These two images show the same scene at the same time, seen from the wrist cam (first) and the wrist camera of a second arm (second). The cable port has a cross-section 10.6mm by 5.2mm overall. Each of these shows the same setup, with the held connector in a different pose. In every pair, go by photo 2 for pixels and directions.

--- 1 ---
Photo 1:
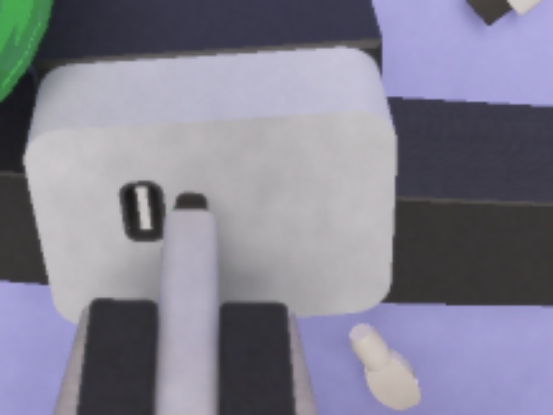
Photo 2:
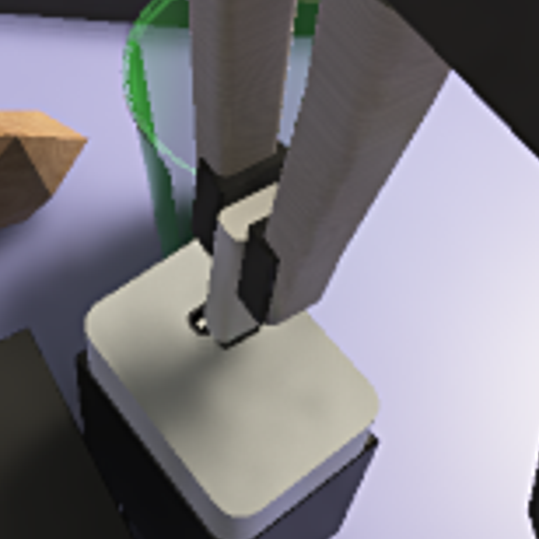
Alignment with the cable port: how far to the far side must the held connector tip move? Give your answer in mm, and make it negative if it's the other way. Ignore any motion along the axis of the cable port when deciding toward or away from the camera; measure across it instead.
5
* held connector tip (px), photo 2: [237, 332]

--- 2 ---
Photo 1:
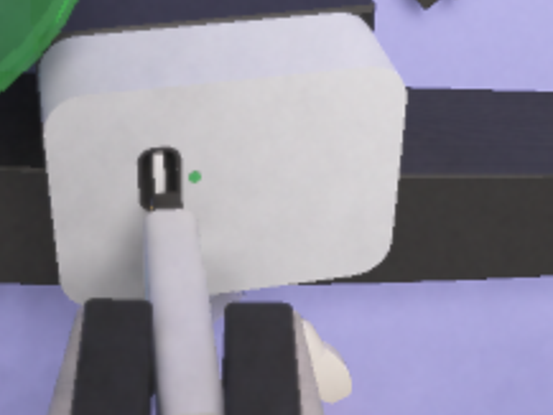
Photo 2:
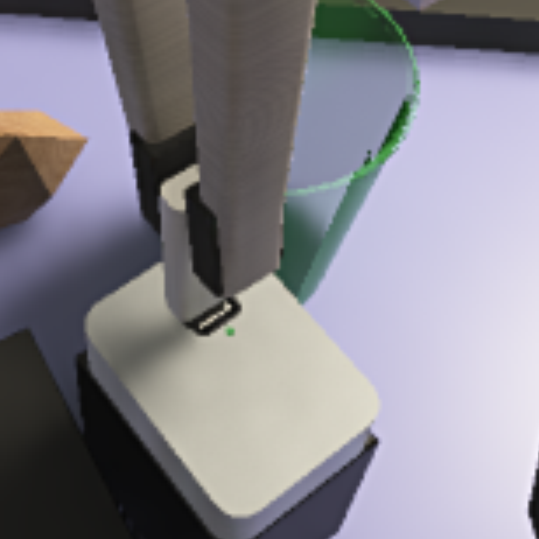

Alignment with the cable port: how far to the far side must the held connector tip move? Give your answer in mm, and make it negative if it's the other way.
3
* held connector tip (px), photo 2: [202, 312]

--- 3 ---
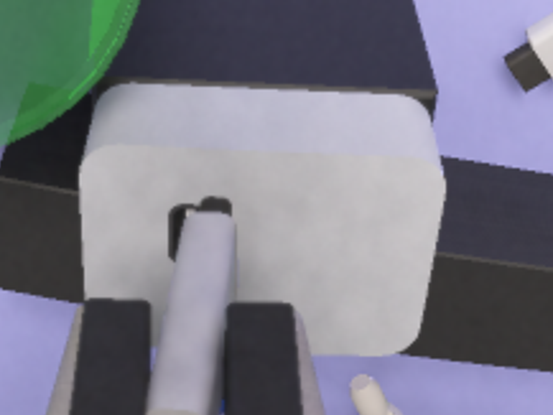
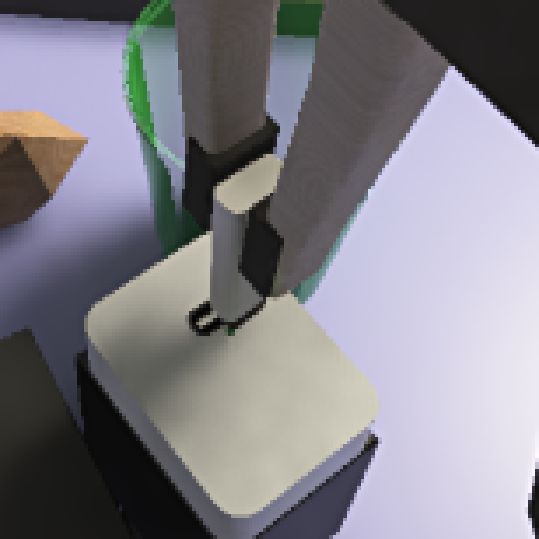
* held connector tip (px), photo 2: [243, 311]
